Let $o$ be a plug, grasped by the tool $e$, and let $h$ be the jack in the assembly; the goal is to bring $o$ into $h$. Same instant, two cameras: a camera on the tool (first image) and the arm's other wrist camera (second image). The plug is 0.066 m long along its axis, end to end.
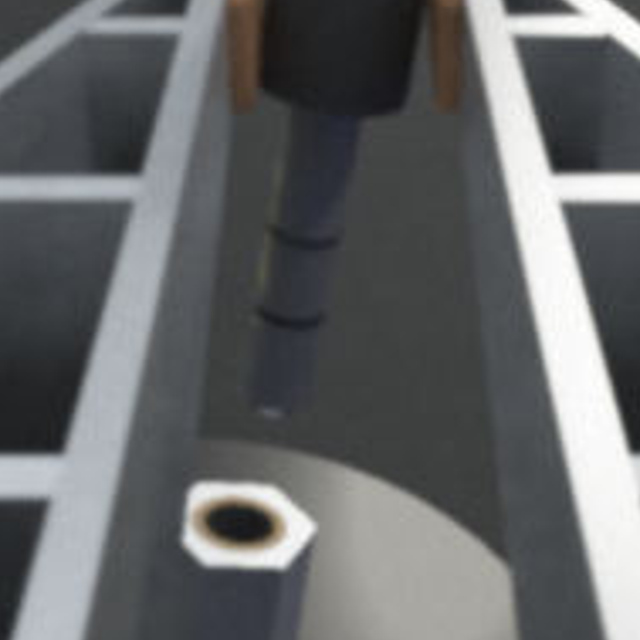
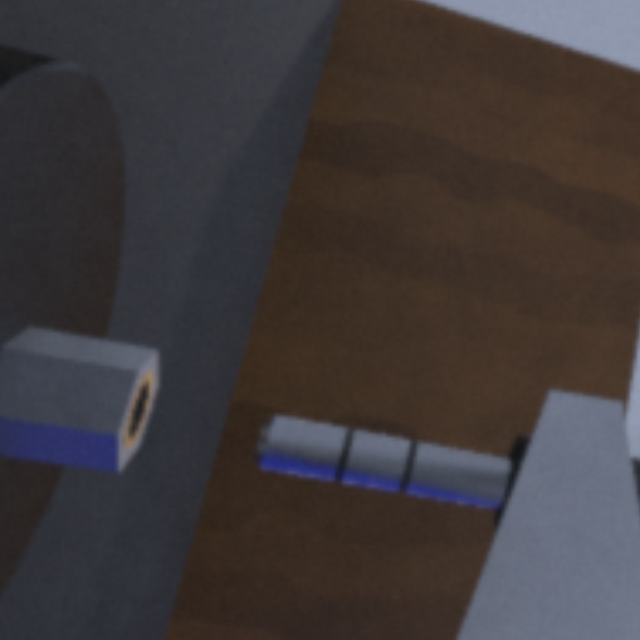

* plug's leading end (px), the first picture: [273, 402]
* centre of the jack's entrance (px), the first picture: [239, 523]
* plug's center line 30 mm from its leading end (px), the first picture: [329, 87]
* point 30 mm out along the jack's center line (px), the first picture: [282, 222]
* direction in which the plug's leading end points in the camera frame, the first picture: [-0.17, 0.94, 0.28]
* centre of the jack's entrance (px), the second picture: [139, 409]
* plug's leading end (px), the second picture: [260, 440]
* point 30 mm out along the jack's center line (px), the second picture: [411, 454]
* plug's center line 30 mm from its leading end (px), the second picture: [509, 485]
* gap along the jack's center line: 12.9 mm
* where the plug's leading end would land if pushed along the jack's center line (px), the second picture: [137, 420]
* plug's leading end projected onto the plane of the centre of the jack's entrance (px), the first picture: [254, 527]
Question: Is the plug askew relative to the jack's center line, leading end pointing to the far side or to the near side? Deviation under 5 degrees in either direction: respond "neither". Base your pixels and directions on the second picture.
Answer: neither
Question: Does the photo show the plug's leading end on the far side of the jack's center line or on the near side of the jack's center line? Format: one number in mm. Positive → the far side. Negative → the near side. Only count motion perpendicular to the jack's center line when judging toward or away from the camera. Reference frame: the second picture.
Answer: 0.8
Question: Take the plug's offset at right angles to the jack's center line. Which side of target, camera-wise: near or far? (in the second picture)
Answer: Far.
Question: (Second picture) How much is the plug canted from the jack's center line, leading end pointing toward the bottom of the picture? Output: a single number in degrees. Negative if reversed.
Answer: -1
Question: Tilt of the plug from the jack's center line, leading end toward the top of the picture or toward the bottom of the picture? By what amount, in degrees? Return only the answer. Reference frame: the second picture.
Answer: up, 1 degree
